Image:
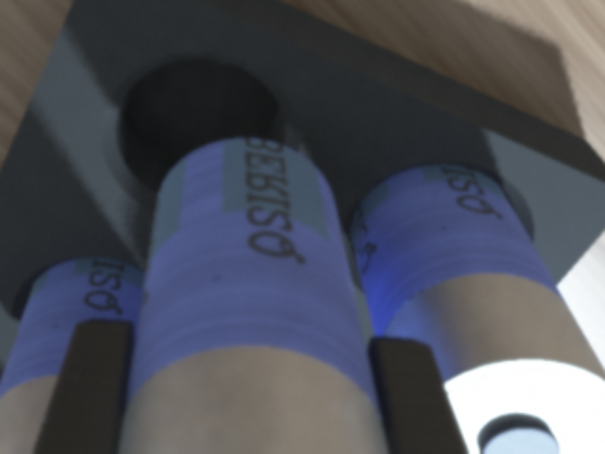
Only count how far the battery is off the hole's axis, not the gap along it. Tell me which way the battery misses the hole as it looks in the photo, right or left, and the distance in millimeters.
Right, 6.9 millimeters

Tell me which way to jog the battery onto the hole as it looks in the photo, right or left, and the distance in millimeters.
Left, 6.9 millimeters

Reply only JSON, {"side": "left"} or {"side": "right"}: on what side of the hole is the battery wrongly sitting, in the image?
{"side": "right"}

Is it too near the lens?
No

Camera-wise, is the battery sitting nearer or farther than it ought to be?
farther

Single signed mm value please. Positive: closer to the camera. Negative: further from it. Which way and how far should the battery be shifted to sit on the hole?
6.5
